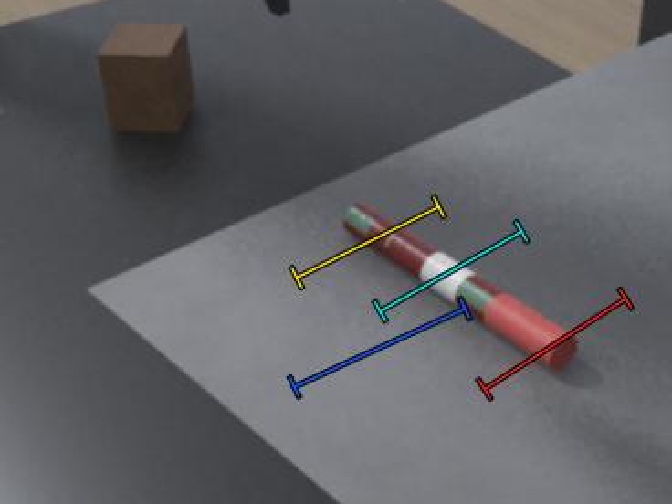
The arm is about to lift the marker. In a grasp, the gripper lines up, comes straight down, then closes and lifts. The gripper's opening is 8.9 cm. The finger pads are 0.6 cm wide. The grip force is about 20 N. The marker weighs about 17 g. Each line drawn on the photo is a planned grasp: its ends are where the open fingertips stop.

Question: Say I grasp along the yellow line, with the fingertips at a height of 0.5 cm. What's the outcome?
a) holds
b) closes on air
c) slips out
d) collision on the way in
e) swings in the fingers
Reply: a
